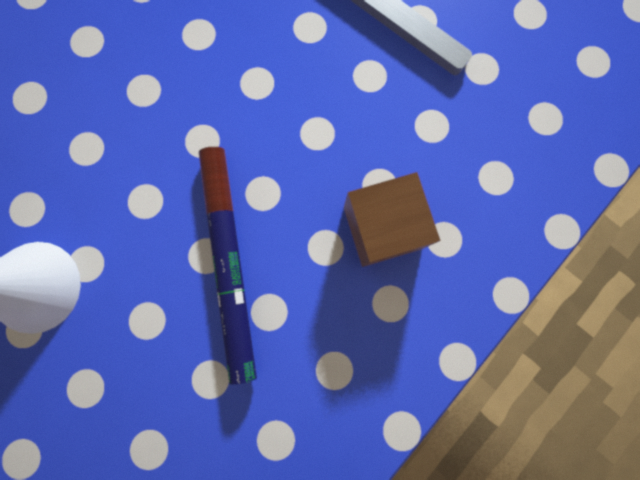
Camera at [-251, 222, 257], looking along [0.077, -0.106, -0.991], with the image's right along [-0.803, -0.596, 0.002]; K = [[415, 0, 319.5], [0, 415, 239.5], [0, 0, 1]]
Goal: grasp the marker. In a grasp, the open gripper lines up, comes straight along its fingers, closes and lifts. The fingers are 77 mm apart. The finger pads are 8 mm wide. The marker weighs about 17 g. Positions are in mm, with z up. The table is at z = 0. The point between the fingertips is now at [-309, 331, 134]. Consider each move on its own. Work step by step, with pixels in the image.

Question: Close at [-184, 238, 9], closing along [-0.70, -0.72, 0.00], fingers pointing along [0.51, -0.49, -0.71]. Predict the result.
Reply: Open fingertips: [149, 260] and [276, 240]
Their height above the table: 9 mm
Way in: clear.
The fingers overlap it by 14 mm from their tips.
Width at the pads: 15 mm
Once gripped, the pads press on it head-on.
Weight: about 17 g
Center of mass: [226, 261]
The pads can hold that.
Answer: It's held firmly, and lifts cleanly.

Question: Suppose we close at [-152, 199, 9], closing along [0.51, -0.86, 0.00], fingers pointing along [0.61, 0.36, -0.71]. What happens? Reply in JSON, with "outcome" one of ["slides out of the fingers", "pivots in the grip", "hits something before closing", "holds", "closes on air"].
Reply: Open fingertips: [203, 230] and [220, 110]
Their height above the table: 9 mm
Way in: a finger hits the marker at [221, 245].
Answer: {"outcome": "hits something before closing"}

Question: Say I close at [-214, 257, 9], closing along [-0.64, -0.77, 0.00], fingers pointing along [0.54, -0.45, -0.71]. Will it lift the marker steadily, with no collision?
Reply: Open fingertips: [168, 321] and [296, 291]
Their height above the table: 9 mm
Way in: clear.
The fingers overlap it by 13 mm from their tips.
Width at the pads: 15 mm
Once gripped, the pads press on it about 5° from head-on.
Weight: about 17 g
Center of mass: [226, 261]
The pads can hold that.
Answer: Yes

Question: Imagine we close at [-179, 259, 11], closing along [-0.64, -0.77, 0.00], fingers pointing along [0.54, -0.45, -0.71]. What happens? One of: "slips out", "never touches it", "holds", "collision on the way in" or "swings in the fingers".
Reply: Open fingertips: [120, 287] and [247, 257]
Their height above the table: 11 mm
Way in: clear.
The fingers overlap it by 11 mm from their tips.
Width at the pads: 15 mm
Once gripped, the pads press on it about 15° from head-on.
Weight: about 17 g
Center of mass: [226, 261]
The pads can hold that.
Answer: holds

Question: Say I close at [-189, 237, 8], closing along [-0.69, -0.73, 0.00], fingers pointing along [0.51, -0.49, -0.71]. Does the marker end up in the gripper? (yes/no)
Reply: Open fingertips: [158, 264] and [285, 242]
Their height above the table: 8 mm
Way in: clear.
The fingers overlap it by 15 mm from their tips.
Width at the pads: 15 mm
Once gripped, the pads press on it head-on.
Weight: about 17 g
Center of mass: [226, 261]
The pads can hold that.
Answer: yes
